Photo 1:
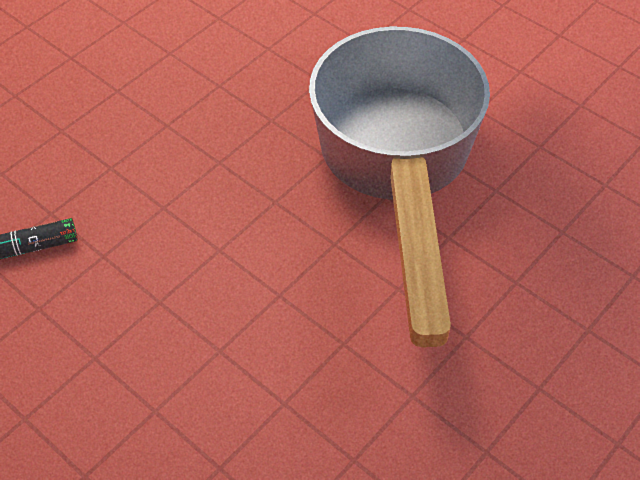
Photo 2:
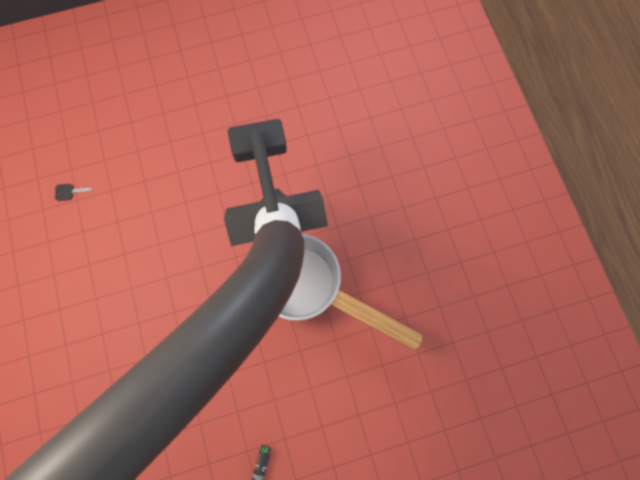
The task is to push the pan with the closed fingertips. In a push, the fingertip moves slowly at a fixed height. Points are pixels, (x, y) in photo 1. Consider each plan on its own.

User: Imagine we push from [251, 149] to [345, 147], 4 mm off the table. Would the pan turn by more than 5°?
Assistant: No.

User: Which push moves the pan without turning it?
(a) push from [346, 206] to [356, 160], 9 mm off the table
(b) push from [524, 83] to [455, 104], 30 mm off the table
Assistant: (b)

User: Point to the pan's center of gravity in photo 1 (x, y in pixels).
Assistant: [397, 132]

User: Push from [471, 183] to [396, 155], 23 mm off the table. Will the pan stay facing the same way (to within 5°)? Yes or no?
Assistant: No

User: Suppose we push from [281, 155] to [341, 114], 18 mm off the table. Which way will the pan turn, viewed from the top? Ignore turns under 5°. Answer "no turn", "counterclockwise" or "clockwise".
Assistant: clockwise
